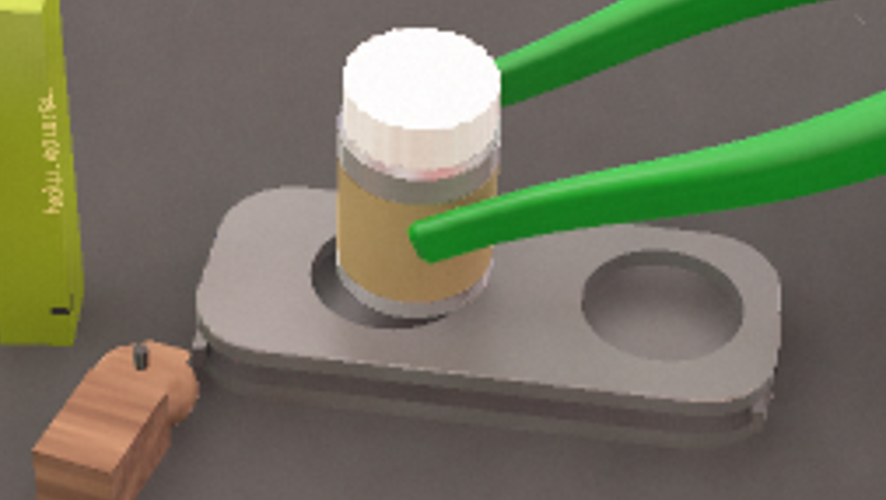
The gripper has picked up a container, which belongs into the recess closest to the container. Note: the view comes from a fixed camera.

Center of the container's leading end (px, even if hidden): (414, 267)
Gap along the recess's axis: 1.3 mm
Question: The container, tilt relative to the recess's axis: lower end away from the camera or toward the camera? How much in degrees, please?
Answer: Away, 3.5°
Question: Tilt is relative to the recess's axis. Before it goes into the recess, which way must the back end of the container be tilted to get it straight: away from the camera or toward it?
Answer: The back end must be tilted 3.5° away from the camera.
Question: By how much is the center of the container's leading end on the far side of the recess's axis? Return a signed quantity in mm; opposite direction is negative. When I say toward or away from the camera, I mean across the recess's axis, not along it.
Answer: 0.6
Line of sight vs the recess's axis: 48.1°
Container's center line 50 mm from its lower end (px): (420, 111)
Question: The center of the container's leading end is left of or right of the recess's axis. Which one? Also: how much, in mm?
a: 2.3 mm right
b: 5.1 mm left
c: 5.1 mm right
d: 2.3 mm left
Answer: c
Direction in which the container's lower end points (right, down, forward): [-0.08, 0.75, 0.66]
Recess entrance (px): (392, 273)
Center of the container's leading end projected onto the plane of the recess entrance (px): (413, 272)
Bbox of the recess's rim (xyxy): [310, 220, 474, 329]
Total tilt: 3.6°
